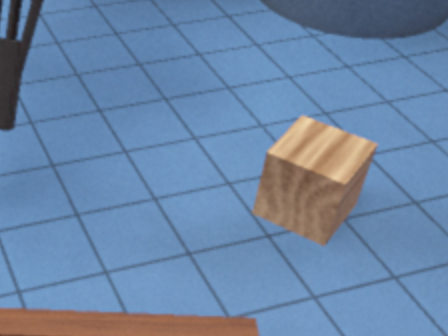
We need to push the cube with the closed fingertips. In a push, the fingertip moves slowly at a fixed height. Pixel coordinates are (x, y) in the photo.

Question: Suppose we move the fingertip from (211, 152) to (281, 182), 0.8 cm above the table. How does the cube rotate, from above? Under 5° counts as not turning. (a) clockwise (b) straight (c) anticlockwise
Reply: b
